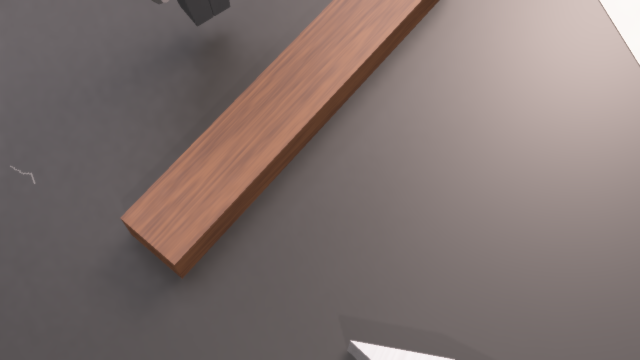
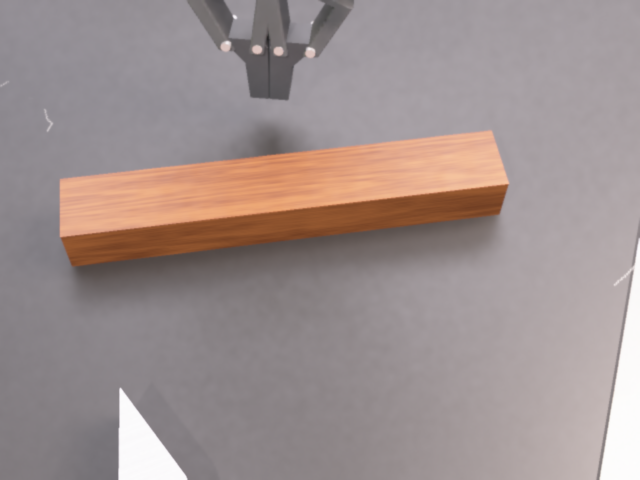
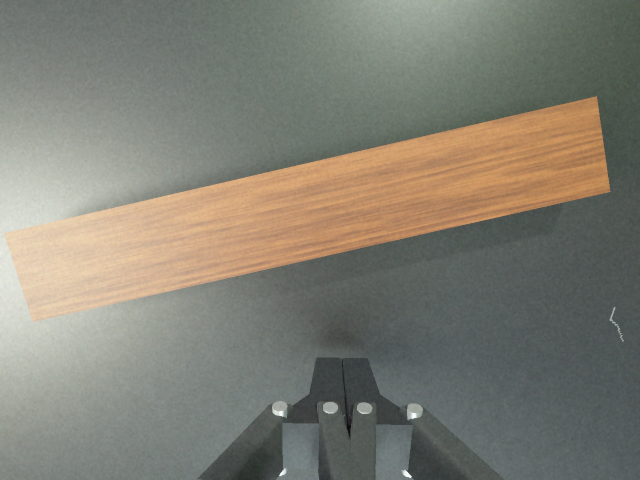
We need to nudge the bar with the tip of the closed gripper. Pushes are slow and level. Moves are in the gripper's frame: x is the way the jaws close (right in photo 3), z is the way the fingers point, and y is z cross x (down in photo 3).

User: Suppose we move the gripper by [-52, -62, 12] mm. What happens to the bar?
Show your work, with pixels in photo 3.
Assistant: The push goes from [341, 377] to [199, 206].
In photo 3, it goes mostly up.
The center of mass is at [307, 210].
The push's line passes left of the center of mass.
Pushing up, left of the center of mass, turns it clockwise.
Answer: It slides, and turns clockwise by about 20° (seen from above).

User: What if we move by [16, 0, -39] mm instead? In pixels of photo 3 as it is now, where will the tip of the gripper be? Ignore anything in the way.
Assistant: [404, 459]
